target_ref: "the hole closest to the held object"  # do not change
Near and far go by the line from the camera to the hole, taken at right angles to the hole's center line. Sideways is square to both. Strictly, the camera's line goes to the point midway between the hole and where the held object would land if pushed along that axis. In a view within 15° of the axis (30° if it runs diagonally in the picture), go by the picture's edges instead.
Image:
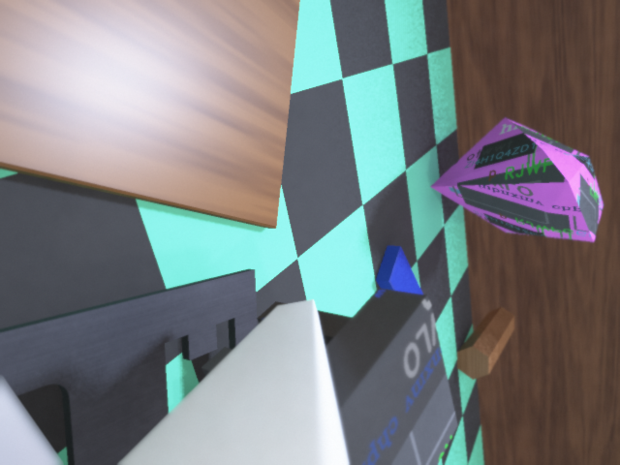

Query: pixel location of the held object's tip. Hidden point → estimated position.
(254, 371)

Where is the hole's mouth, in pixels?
(204, 374)

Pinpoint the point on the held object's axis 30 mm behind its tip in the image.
(377, 416)

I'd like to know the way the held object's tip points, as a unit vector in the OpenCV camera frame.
[-0.75, -0.04, 0.66]

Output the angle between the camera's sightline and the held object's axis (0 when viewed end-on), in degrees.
46 degrees

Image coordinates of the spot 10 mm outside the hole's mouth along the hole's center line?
(237, 383)

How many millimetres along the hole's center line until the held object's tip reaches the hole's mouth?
17 mm

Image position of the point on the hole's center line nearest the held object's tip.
(262, 390)

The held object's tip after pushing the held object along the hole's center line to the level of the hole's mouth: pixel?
(197, 356)

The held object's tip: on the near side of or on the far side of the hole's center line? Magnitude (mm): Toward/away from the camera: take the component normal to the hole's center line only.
Near side, 4 mm

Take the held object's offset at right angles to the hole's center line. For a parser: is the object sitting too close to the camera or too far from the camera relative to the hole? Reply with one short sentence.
It is too close to the camera.

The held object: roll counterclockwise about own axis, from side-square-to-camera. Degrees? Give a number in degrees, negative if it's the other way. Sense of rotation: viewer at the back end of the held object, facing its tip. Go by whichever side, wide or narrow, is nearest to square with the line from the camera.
-35

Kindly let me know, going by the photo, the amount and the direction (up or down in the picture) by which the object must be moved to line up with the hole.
Down, 3 mm

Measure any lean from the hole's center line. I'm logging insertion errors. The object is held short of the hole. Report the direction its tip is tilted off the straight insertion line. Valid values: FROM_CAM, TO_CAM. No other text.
FROM_CAM

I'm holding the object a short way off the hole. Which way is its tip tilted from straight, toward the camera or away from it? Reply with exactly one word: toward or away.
away

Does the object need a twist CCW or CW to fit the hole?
It needs a 23° twist CW.

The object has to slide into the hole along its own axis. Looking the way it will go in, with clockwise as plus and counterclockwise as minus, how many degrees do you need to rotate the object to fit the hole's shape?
+23°

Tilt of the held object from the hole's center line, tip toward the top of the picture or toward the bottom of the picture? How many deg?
Up, 4 degrees

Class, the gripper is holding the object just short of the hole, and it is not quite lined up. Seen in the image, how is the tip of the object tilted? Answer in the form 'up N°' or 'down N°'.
up 4°

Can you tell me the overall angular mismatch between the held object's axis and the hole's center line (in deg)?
8 degrees
